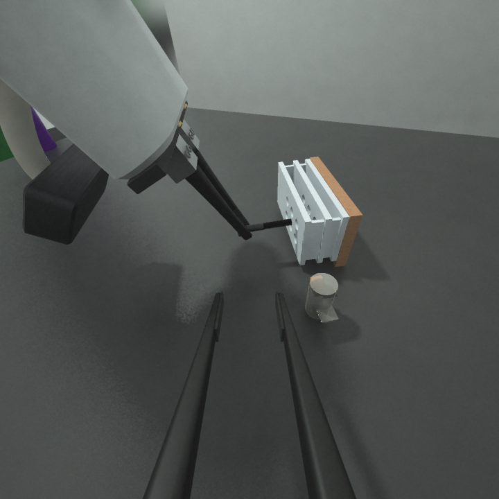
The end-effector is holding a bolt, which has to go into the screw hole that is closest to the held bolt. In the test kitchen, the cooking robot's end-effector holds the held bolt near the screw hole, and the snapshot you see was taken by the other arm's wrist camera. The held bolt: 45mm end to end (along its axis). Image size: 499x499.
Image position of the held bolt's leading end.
[291, 221]
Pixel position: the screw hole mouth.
[296, 224]
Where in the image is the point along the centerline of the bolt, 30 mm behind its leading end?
[255, 227]
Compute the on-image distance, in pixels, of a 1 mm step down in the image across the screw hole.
1.2
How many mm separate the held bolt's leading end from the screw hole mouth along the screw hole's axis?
4.2 mm
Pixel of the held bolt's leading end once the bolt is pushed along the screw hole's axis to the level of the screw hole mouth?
[296, 221]
